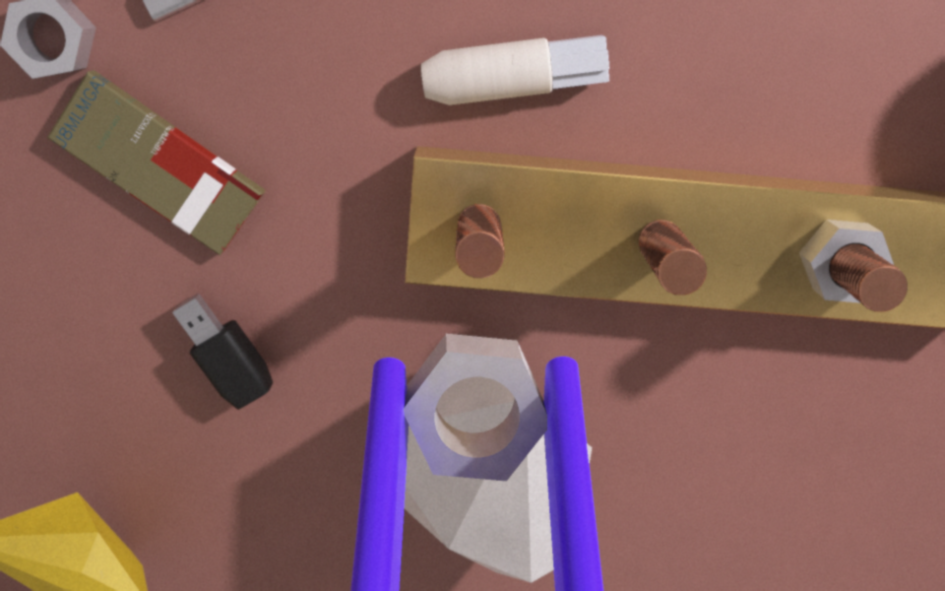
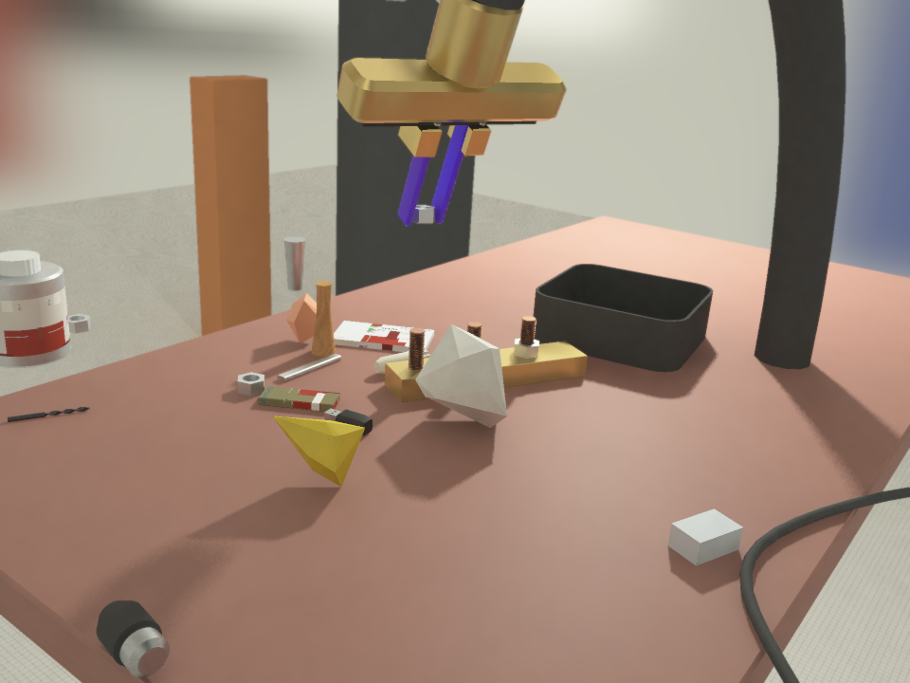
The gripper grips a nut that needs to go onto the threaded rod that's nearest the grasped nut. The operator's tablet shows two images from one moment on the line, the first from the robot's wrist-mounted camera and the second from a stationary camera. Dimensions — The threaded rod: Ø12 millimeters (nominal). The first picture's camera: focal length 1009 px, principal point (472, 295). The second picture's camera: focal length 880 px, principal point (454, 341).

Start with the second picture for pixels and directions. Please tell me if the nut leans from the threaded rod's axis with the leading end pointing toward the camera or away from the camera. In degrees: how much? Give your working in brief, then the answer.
If it were straight, the nut would be seen about 77° from end-on
It's seen about 81° from end-on
Its rear end leans 81 - 77 = 4° away from the camera, so its leading end points toward the camera
Answer: toward, 4°
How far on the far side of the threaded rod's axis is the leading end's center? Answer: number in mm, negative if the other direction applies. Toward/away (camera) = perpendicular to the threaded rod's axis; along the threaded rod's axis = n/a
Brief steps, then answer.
The second picture: leading end at (420, 221), threaded rod at (417, 330)
The first picture: leading end at (474, 395), threaded rod at (479, 255)
Let g be the gap along the axis, d the offset away from the second picture's camera, and s the offset to the right in the second picture
s ≈ -1.1 mm
In the second picture it looks 78.2 mm out along the axis: 0.94 g + 0.34 d = 78.2
In the first picture it looks 21.9 mm out along the axis: 0.26 g - 0.83 d + 0.49 s = 21.9
Solving: g = 83.5 mm, d = -0.9 mm
Answer: -0.9
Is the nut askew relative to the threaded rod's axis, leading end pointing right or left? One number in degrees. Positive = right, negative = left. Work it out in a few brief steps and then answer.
Leading end at (420, 221)
10 mm back along its center line: (421, 207)
If it were straight, that would be at (421, 207)
The difference has a component of 0.0 px left
At about 1.4 px/mm, that's 0.0 / 1.4 = 0.0 mm
Its rear end leans asin(0.0 / 10) = 0° that way
Answer: 0
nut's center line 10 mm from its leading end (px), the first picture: (477, 417)
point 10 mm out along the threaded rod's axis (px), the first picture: (480, 266)
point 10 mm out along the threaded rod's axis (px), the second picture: (418, 317)
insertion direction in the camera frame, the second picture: [-0.06, 0.93, 0.35]
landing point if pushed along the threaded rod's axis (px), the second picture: (415, 330)
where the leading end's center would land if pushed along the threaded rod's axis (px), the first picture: (474, 256)
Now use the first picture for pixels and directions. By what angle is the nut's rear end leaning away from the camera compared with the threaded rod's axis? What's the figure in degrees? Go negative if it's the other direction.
-4
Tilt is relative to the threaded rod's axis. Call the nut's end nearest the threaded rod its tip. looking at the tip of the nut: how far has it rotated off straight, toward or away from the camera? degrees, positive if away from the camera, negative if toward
+4°
